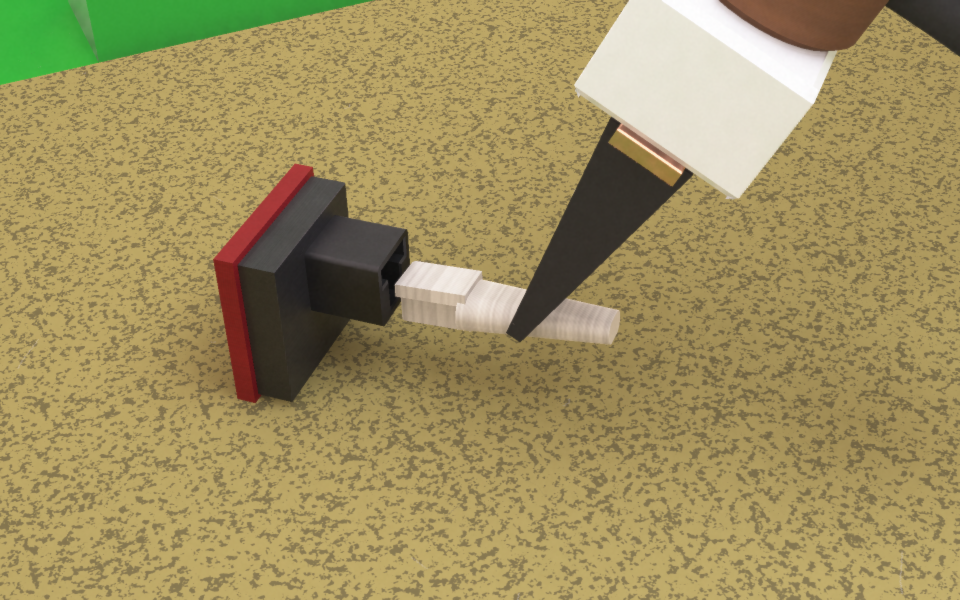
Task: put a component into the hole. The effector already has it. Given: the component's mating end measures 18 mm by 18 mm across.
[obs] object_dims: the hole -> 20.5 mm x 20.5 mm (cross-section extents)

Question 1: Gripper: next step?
Swing the component's back end 3° down in the image, pivoting on its tip. Roll it 7° counterclockwise, as seen from its back end. Shift the component 4.9 mm up in the image and 6.4 mm towards the camera. Then push it straight in.
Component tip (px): (404, 293)
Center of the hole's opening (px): (395, 277)
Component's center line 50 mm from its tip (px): (535, 314)
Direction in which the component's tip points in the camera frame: [-0.94, -0.15, 0.30]
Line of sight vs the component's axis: 70°
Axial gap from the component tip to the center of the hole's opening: 2.6 mm
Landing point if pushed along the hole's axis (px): (398, 292)
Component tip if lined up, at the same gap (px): (401, 279)
